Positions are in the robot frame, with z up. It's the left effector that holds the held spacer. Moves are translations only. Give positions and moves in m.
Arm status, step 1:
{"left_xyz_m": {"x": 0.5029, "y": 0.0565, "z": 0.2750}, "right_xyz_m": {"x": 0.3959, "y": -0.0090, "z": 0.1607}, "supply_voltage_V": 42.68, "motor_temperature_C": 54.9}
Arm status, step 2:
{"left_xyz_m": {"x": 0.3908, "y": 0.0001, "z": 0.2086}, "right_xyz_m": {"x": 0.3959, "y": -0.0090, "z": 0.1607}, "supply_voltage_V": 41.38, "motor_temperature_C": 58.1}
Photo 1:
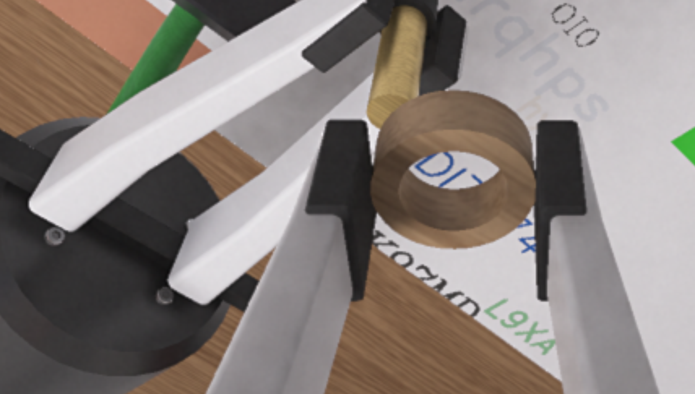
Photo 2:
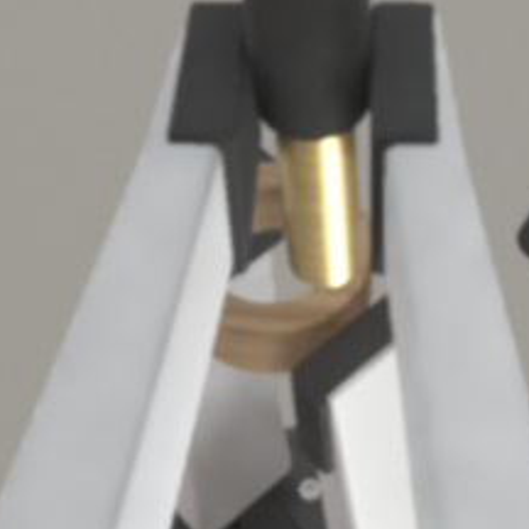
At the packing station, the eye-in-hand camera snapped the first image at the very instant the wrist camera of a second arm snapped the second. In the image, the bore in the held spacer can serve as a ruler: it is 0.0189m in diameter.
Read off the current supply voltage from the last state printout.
41.38 V

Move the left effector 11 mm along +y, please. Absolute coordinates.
{"x": 0.3908, "y": 0.0111, "z": 0.2086}

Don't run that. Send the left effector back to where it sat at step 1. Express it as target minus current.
{"x": 0.1121, "y": 0.0564, "z": 0.0664}
